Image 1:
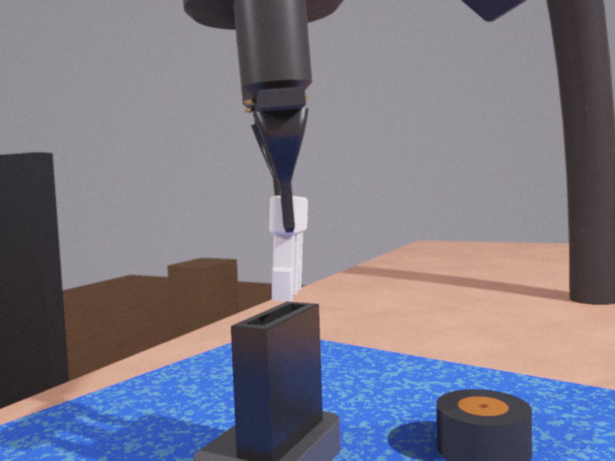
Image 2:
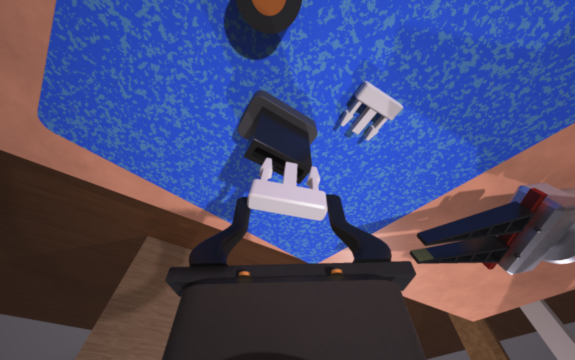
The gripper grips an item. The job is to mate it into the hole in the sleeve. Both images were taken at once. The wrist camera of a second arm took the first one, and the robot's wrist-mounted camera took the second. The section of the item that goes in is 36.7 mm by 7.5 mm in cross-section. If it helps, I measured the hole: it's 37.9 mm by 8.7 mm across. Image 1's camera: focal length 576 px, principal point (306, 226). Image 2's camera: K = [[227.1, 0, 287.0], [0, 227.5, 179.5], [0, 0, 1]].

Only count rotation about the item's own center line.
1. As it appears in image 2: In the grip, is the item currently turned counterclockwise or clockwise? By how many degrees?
clockwise, 12°
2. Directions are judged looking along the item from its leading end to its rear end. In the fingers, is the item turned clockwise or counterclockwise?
counterclockwise
